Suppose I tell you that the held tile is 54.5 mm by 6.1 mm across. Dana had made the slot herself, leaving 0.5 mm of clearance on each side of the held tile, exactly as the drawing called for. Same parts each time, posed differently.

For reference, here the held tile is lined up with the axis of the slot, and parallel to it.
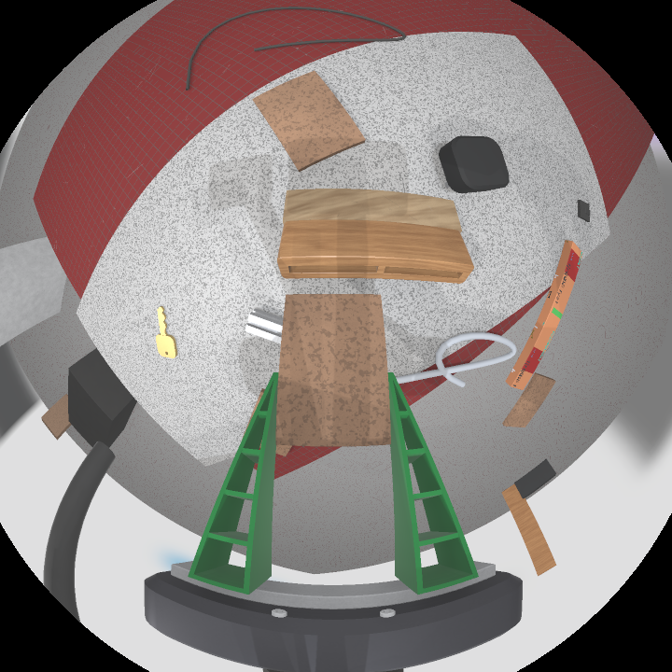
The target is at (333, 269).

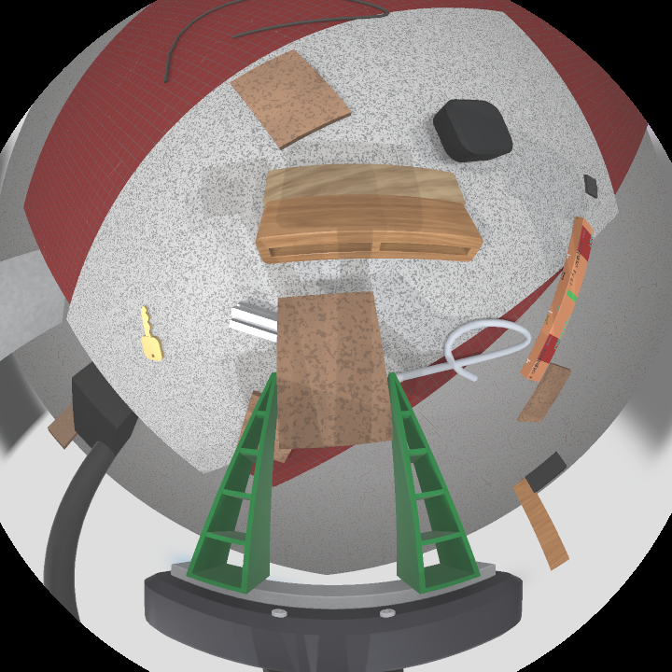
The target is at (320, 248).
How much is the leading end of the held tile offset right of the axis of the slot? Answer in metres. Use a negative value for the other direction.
0.0028
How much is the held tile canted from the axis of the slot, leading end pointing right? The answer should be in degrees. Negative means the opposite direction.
-3
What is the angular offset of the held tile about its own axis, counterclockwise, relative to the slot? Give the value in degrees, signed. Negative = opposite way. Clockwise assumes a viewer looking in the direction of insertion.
-2
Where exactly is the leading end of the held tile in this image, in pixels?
(325, 296)
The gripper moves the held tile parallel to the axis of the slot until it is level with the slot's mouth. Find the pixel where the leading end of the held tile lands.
(325, 273)

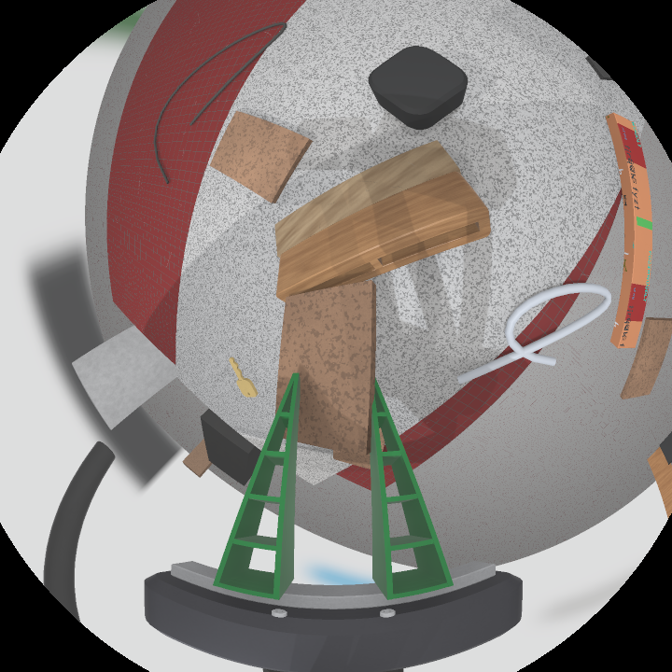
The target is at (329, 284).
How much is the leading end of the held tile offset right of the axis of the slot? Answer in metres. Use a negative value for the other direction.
-0.0014
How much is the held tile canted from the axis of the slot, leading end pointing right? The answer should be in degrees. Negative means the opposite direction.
6
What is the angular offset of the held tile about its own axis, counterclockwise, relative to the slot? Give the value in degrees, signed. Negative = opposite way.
-4
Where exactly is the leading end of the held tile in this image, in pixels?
(327, 290)
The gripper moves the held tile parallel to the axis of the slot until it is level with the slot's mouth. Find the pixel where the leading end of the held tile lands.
(326, 280)

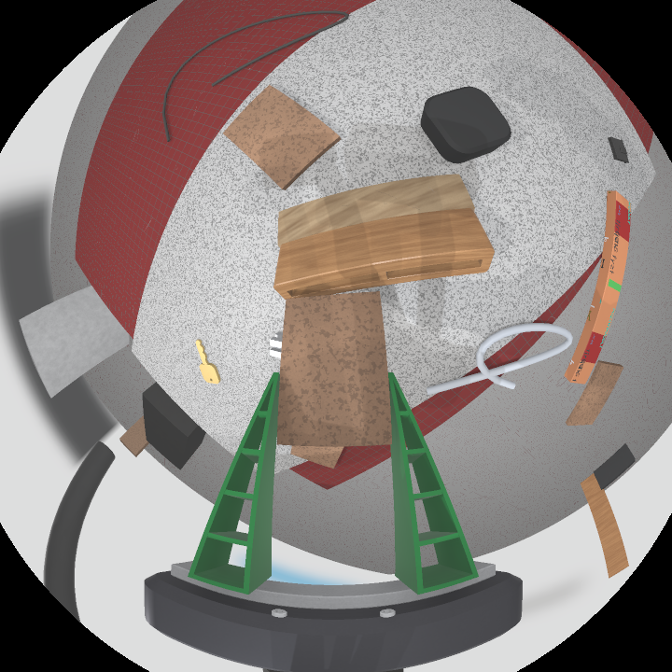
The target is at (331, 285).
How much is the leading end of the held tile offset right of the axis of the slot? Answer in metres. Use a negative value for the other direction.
0.0005
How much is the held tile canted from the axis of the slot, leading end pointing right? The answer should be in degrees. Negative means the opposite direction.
0
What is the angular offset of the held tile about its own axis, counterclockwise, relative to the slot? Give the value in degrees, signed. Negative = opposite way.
-11
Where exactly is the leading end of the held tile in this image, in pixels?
(332, 297)
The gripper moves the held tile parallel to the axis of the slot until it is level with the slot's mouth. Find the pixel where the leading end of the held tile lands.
(332, 288)

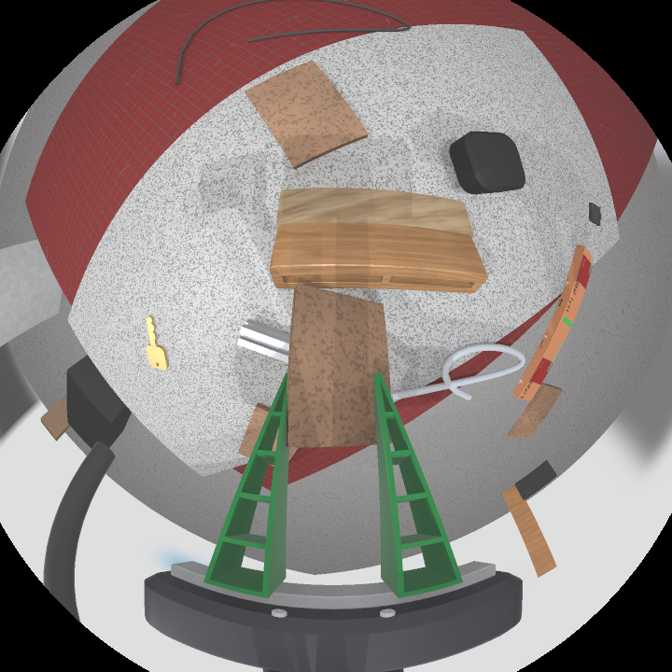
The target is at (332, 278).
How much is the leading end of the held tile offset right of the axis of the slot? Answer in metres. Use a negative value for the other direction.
0.0048
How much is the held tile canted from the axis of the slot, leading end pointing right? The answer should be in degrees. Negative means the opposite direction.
0
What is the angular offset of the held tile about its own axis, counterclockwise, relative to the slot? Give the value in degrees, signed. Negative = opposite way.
-23
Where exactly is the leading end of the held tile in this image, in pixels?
(341, 296)
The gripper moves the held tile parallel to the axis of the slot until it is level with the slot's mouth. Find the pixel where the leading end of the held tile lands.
(341, 289)

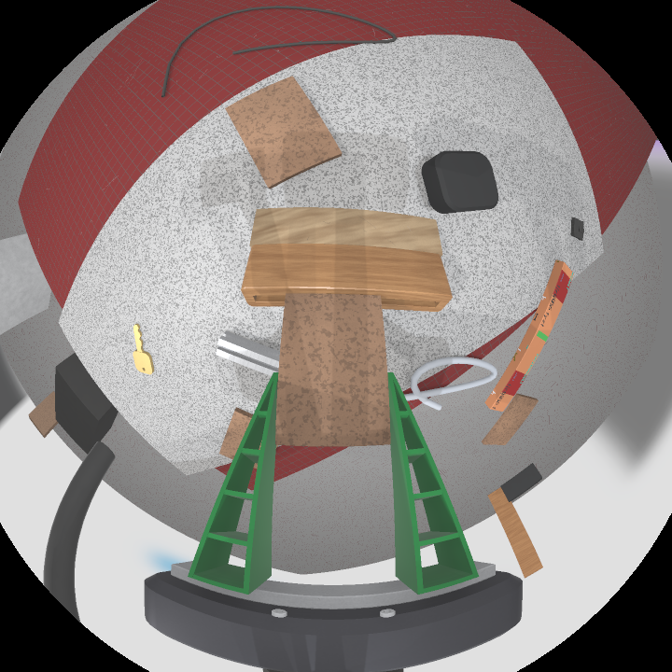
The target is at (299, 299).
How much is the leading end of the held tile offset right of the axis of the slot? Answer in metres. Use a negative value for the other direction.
0.0198
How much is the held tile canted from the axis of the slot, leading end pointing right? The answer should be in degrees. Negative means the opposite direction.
0
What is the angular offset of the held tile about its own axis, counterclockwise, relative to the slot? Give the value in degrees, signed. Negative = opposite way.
1
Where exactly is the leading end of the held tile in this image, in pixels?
(333, 296)
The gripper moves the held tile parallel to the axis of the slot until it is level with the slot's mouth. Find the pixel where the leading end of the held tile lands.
(333, 296)

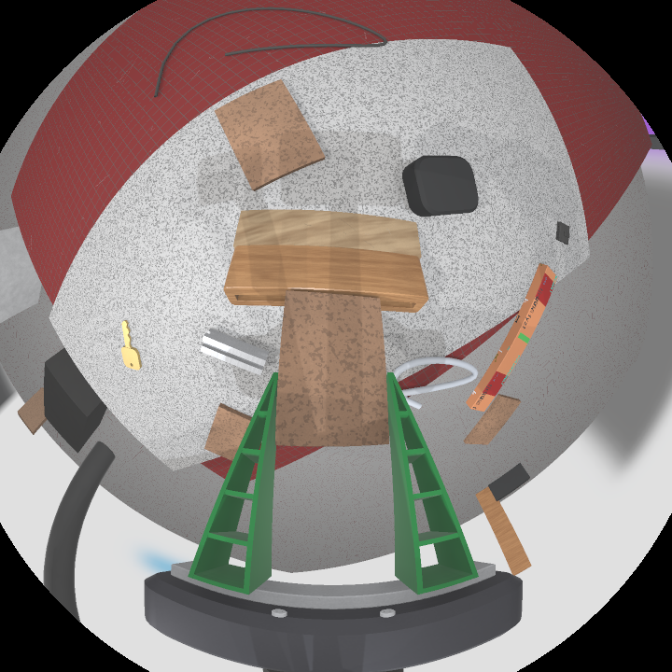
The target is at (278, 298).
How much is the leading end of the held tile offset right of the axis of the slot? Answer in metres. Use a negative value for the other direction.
0.0324
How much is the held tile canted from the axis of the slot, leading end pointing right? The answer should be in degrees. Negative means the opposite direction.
0
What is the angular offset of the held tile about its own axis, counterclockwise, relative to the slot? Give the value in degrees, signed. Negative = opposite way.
-3
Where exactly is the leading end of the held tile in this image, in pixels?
(333, 296)
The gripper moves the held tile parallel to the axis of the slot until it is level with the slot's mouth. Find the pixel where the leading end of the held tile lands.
(333, 292)

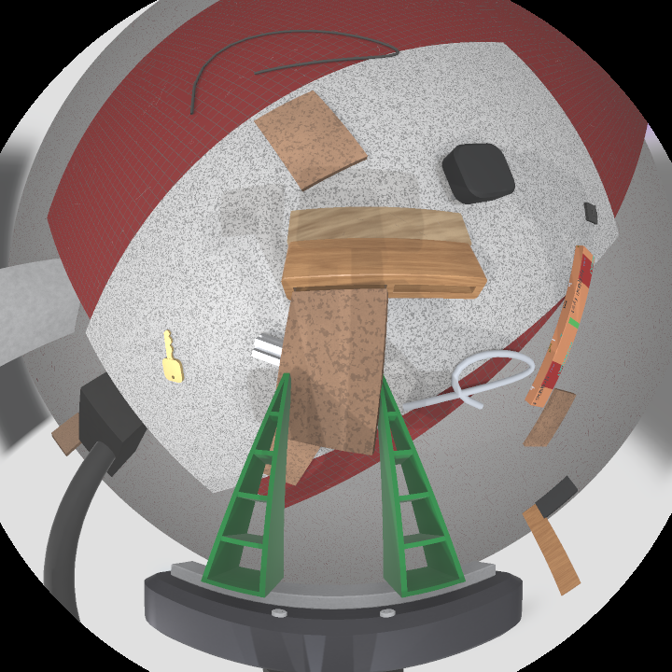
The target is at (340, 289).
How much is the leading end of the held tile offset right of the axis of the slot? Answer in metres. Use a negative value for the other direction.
-0.0010
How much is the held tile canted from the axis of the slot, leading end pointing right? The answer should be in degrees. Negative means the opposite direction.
7
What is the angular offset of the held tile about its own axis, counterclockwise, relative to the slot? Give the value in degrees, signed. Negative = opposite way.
14
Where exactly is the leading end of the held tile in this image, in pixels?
(338, 291)
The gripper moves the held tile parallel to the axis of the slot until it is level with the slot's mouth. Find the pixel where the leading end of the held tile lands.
(338, 281)
